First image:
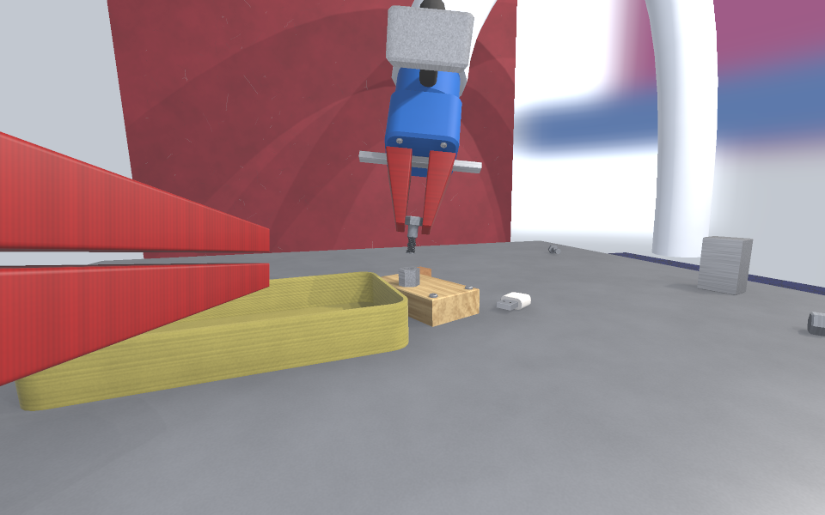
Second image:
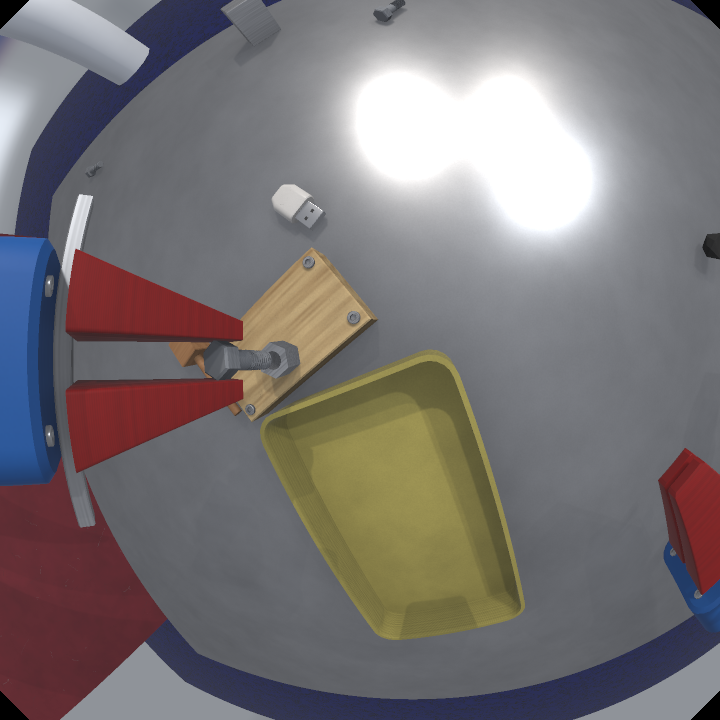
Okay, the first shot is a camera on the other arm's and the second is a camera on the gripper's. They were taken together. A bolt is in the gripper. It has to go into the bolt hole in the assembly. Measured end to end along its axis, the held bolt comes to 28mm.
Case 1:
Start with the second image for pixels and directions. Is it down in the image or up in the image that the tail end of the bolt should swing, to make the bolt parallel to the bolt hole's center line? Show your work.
Leading end at [264, 360]
20 mm back along its center line: [230, 360]
If it were straight, that would be at [235, 366]
The difference has a component of 7.6 px up in the image
At about 2.82 px/mm, that's 7.6 / 2.82 = 2.7 mm
Its tail end leans asin(2.7 / 20) = 8° that way, so its leading end points down in the image
So: Down
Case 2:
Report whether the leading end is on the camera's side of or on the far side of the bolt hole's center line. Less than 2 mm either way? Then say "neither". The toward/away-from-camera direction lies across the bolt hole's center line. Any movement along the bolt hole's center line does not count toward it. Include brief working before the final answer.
The second image: leading end at [264, 360], bolt hole at [272, 360]
The first image: leading end at [410, 253], bolt hole at [409, 268]
Let g be the gap along the axis, d the offset away from the second image's camera, and s the offset downward in the second image
s ≈ -1.0 mm
In the second image it looks 3.3 mm out along the axis: 0.51 g + 0.86 d + 0.01 s = 3.3
In the first image it looks 11.6 mm out along the axis: 0.98 g + 0.19 d - 0.03 s = 11.6
Solving: g = 12.5 mm, d = -3.6 mm
So: Camera's side
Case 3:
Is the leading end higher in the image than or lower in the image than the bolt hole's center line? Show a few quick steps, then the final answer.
Leading end at [264, 360], bolt hole at [272, 360]
Gap along the axis ≈ 12.5 mm
Pushed straight in, it lands at [278, 356]
Its miss has a component of 2.2 px up in the image
Scale that way ≈ 2.23 px/mm
Offset = 2.2 / 2.23 = 1.0 mm
So: Higher
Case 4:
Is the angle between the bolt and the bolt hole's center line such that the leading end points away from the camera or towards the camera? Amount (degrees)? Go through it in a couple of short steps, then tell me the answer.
If it were straight, the bolt would be seen about 32° from end-on
It's seen about 39° from end-on
Its tail end leans 39 - 32 = 7° away from the camera, so its leading end points towards the camera
So: Towards, 7 degrees
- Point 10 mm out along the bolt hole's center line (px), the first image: [408, 255]
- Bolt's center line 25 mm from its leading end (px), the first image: [413, 221]
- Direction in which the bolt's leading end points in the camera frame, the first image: [-0.10, 0.99, 0.04]
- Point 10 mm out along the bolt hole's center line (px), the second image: [261, 363]
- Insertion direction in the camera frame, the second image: [0.23, -0.12, 0.97]
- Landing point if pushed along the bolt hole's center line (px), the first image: [410, 269]
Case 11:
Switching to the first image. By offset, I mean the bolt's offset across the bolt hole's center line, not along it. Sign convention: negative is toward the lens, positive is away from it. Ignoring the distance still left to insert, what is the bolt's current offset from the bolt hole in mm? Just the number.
-3.4
